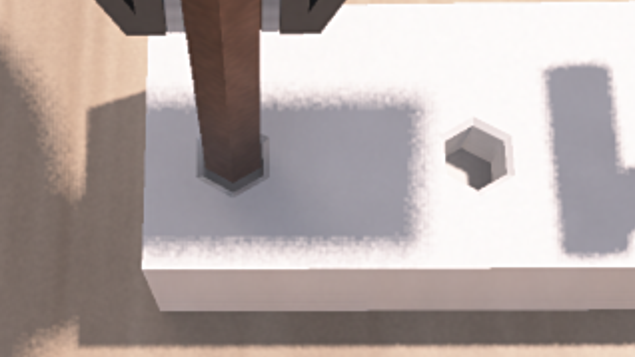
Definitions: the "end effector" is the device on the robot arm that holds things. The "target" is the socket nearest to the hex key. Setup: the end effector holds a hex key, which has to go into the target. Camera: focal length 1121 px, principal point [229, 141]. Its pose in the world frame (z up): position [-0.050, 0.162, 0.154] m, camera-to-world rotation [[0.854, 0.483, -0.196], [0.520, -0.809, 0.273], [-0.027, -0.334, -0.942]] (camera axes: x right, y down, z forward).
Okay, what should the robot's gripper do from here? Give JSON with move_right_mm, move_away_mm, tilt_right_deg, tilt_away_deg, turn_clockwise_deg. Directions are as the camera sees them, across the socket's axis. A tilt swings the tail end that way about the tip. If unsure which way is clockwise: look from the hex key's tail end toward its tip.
{"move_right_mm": -0.1, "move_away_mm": 0.0, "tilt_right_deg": 0, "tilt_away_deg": 0, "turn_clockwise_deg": 0}
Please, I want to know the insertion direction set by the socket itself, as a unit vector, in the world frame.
[0.00, 0.00, -1.00]
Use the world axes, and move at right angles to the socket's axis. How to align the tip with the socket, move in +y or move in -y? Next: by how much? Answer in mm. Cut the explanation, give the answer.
0 mm
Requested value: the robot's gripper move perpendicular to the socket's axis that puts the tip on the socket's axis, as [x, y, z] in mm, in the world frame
[-0.1, 0.0, 0.0]
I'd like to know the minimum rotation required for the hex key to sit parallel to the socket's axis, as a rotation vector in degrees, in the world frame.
[0, 0, 0]
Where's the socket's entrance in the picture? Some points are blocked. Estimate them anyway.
[232, 157]
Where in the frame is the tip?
[233, 153]
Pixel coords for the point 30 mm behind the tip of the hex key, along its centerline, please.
[225, 50]
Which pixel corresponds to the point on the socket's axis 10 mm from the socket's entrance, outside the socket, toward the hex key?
[230, 129]
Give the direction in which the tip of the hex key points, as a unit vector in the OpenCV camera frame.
[0.03, 0.34, 0.94]
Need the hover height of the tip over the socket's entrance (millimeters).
1 mm
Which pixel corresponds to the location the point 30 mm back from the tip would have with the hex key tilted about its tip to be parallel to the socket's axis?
[225, 51]
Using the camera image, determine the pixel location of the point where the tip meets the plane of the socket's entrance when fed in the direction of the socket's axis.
[233, 157]
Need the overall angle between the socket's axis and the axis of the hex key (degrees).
0°
